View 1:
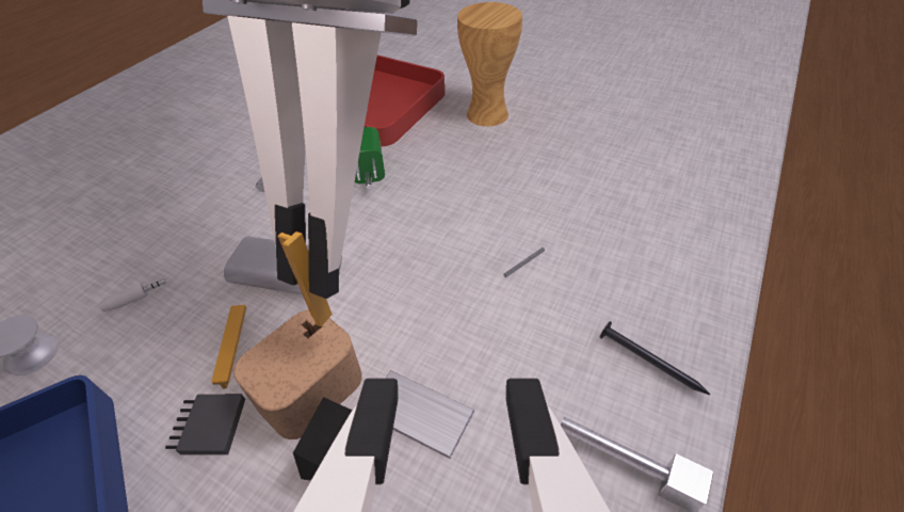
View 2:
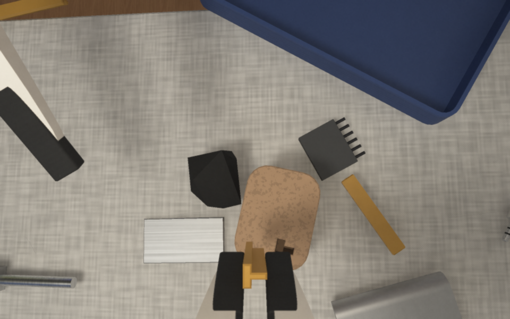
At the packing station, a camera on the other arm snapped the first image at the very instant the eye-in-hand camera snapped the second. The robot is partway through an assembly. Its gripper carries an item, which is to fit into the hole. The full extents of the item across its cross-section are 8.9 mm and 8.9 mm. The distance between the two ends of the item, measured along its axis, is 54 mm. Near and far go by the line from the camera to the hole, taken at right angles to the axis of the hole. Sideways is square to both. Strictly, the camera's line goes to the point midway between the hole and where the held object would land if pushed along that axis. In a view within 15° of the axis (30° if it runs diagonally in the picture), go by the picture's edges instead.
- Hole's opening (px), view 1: x=309, y=327
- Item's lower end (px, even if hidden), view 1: x=320, y=318
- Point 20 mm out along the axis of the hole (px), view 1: x=299, y=304
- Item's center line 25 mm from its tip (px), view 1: x=306, y=283
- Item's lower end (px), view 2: x=255, y=250
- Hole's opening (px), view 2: x=284, y=249
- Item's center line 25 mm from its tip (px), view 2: x=255, y=260
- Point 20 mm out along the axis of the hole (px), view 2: x=283, y=254
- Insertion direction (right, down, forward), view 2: [0.09, 0.12, 0.99]
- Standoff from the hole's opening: 0.020 m
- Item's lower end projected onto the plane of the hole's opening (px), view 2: x=258, y=246
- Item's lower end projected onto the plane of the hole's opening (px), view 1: x=328, y=340
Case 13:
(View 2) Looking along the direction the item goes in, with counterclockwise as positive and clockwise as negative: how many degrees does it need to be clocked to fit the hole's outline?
-12.4°
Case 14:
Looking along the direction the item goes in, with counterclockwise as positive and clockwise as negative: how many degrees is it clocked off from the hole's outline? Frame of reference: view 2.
12.4°
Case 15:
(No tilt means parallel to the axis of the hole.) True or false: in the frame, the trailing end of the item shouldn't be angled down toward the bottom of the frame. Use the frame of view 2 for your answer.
True
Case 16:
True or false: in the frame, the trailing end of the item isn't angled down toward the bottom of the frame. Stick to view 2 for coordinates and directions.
False
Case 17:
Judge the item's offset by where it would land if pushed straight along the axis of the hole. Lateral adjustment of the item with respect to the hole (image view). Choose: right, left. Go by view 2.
Right
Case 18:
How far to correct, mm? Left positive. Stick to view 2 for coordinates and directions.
-15 mm
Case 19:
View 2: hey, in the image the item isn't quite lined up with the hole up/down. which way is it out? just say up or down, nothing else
up
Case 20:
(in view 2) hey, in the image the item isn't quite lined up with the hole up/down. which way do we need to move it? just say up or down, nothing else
down
